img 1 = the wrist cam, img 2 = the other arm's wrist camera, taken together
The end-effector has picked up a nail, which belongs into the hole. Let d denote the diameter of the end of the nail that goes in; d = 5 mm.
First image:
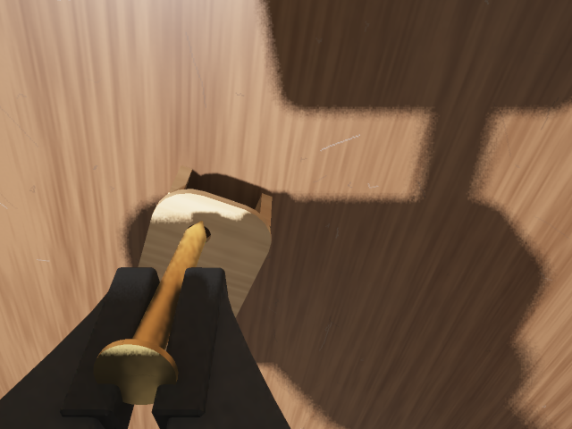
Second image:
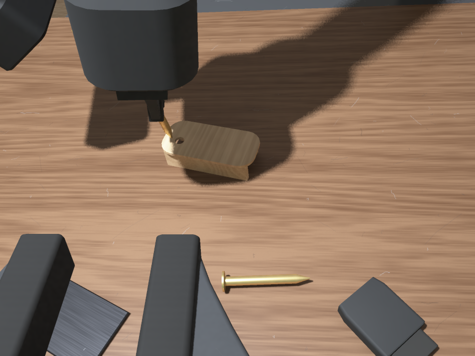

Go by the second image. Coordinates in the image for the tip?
(172, 138)

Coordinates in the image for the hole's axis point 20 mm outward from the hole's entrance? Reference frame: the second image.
(173, 118)

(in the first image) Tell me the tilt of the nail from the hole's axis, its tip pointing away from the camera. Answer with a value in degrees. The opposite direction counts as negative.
9

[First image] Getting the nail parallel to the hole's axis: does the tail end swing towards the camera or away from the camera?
away

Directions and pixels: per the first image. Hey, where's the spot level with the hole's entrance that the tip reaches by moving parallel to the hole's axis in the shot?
(202, 218)

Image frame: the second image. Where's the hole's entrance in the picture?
(179, 140)

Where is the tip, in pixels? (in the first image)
(201, 222)

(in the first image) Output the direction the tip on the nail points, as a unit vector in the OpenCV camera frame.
[0.00, -0.42, 0.91]

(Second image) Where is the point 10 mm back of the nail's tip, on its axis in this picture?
(166, 127)

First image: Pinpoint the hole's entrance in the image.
(198, 234)

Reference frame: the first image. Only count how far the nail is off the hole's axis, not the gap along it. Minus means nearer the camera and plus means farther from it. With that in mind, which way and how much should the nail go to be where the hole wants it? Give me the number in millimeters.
+5 mm

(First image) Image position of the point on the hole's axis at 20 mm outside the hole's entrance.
(180, 292)

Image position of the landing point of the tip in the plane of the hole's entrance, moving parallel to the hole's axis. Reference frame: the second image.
(172, 139)

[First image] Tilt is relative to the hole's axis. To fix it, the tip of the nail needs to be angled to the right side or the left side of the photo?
It needs to be angled to the left side.

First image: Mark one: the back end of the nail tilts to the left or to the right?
left

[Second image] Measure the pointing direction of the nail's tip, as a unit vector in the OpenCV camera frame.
[0.24, 0.59, 0.77]

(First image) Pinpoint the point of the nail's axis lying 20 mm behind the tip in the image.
(181, 267)

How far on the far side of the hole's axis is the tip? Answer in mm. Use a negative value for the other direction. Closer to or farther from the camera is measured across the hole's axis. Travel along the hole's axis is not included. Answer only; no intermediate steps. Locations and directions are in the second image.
2

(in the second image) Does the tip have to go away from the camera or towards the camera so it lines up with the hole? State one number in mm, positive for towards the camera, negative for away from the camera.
2
